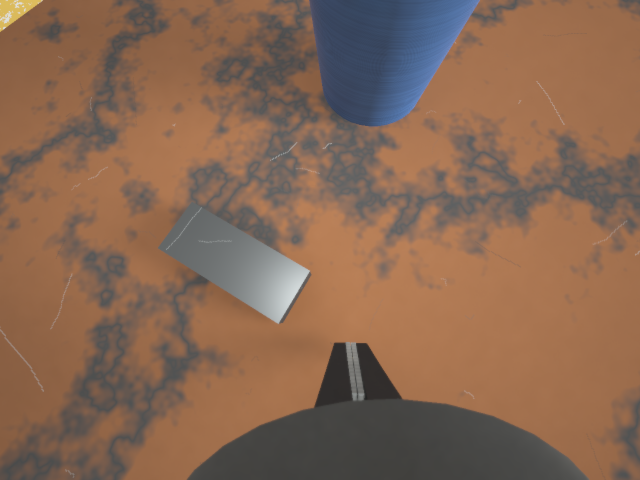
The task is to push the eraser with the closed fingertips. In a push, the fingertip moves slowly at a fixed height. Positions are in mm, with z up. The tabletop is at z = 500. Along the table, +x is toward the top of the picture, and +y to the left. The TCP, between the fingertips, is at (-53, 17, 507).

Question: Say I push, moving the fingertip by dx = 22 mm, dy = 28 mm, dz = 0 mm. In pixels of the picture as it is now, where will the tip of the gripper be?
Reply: (279, 295)

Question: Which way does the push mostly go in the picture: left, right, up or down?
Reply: left

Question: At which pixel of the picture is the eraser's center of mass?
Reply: (237, 262)

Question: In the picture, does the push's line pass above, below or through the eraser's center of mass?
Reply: Through it

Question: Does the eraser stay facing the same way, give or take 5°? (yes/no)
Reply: yes
